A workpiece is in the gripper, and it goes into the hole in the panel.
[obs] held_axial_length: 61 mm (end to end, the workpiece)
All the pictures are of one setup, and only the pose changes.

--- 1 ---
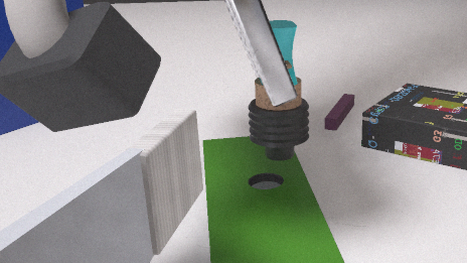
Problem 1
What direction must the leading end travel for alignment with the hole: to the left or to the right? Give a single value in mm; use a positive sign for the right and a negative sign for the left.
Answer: -7
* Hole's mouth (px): [265, 180]
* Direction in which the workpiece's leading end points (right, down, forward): [-0.02, 0.92, 0.40]

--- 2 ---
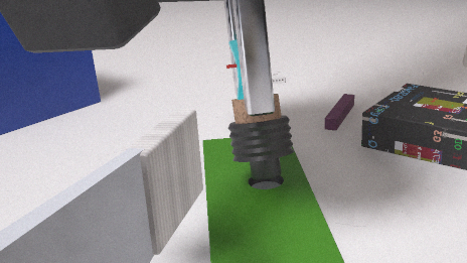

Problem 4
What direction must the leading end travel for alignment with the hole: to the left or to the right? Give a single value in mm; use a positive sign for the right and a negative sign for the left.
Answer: -1
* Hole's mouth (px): [265, 180]
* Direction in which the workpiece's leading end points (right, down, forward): [0.12, 0.98, 0.16]

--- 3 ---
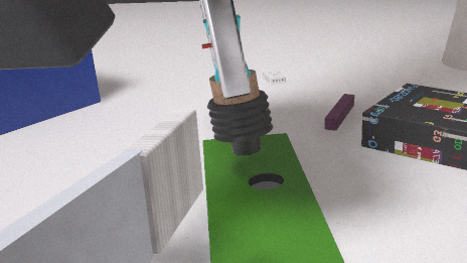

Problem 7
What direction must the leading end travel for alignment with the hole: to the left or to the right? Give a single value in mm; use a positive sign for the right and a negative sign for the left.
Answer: +8
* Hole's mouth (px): [265, 180]
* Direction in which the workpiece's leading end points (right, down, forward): [0.12, 0.92, 0.37]

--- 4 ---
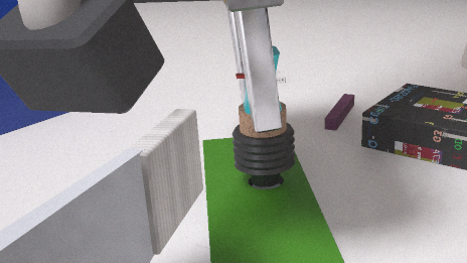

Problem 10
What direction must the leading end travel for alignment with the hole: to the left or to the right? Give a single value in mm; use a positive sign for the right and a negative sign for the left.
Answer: 0
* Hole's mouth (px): [265, 180]
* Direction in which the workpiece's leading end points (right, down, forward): [-0.01, 0.91, 0.41]

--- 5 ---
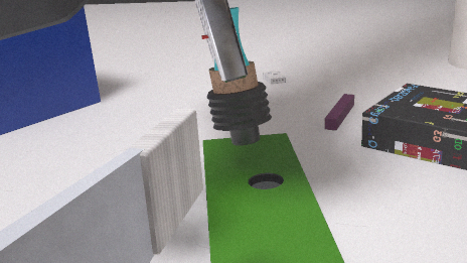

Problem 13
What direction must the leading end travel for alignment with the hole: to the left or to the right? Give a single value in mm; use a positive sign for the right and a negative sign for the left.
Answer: +8
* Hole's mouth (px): [265, 180]
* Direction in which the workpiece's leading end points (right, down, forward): [0.13, 0.94, 0.32]

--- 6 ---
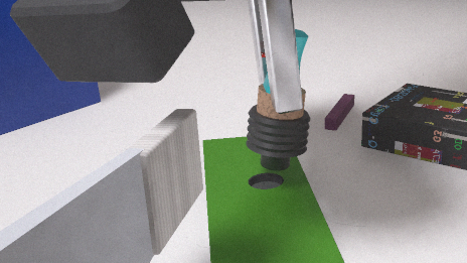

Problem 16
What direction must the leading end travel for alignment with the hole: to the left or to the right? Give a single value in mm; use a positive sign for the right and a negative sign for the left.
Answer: -4
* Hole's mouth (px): [265, 180]
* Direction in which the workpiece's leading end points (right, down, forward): [-0.13, 0.92, 0.37]

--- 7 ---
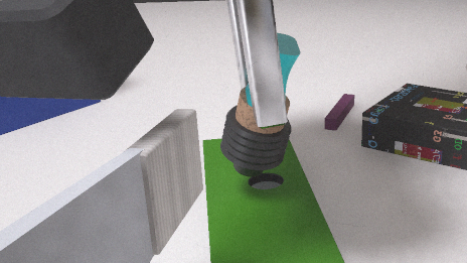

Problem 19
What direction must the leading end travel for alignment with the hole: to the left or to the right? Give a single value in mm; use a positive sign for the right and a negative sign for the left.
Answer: +8
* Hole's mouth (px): [265, 180]
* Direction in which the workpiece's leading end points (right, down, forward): [-0.28, 0.79, 0.54]

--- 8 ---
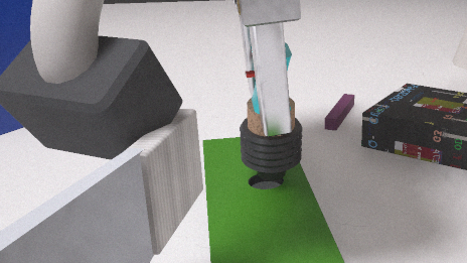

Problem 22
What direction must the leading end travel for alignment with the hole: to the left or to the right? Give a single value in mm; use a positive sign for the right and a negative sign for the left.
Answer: -3
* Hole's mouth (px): [265, 180]
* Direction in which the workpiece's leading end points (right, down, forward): [-0.06, 0.84, 0.54]
